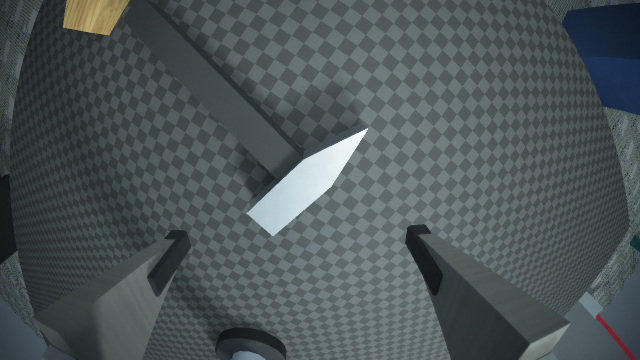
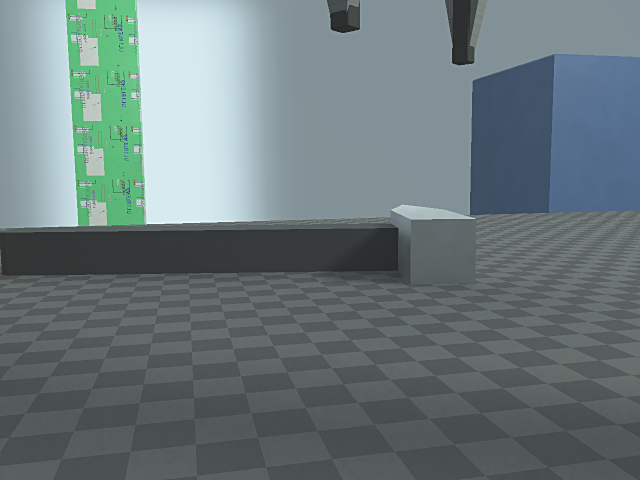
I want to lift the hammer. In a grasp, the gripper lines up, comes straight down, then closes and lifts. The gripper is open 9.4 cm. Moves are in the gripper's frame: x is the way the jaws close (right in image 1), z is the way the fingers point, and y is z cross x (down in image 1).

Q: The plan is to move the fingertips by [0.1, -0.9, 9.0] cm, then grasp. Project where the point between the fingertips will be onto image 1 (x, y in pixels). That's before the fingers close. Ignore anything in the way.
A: [302, 160]

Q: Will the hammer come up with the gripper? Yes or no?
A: No
